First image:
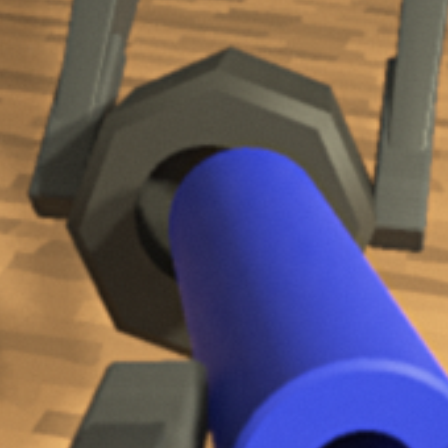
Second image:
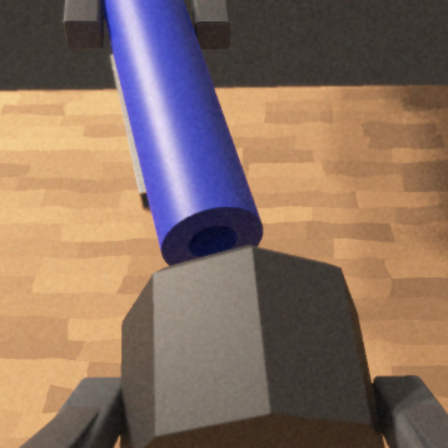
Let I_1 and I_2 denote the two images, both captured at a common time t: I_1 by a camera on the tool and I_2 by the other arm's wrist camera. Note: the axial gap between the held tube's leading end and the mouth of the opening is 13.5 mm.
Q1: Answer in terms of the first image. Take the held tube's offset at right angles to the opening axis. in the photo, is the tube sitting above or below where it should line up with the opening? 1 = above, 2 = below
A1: 1

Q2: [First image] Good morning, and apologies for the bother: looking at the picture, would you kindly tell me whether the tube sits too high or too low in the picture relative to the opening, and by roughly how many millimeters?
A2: Too high, by 2.4 mm

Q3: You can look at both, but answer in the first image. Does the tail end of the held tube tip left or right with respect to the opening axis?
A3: Right

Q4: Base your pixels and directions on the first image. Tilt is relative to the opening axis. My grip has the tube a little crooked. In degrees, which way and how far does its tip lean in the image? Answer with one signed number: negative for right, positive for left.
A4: 10°

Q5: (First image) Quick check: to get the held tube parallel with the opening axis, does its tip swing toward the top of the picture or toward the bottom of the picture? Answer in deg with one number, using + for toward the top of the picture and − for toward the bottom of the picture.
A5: -1

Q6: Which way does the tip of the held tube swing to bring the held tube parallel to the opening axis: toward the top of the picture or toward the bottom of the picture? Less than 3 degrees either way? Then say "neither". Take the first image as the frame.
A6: neither
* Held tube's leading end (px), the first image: [246, 224]
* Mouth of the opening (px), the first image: [208, 217]
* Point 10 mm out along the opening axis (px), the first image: [202, 234]
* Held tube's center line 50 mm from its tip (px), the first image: [299, 346]
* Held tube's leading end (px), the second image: [212, 242]
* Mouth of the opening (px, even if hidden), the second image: [249, 302]
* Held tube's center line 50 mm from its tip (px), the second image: [166, 84]
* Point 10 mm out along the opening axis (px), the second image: [245, 261]
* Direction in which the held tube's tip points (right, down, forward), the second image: [0.25, 0.83, -0.50]
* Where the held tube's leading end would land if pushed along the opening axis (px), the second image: [216, 297]
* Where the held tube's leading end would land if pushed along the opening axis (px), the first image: [252, 202]
